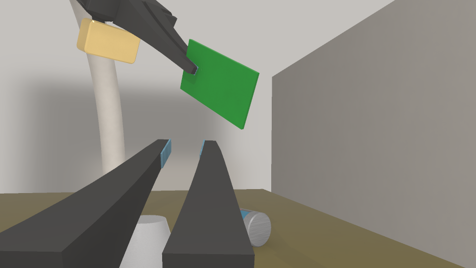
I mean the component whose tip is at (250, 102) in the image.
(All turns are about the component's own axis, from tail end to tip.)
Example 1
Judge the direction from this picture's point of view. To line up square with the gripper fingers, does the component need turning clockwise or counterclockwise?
clockwise
